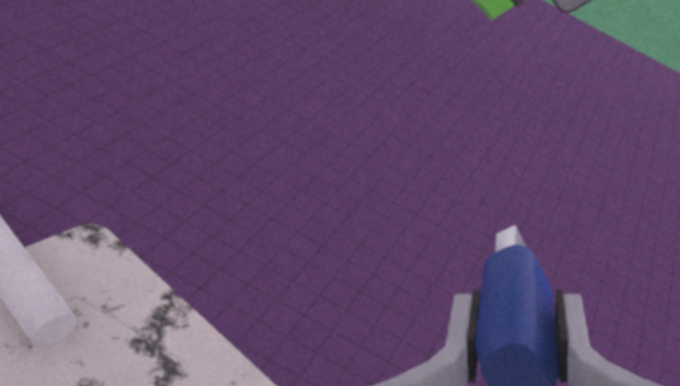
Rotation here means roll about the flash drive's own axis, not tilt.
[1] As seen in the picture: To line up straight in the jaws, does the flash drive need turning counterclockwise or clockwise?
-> Clockwise
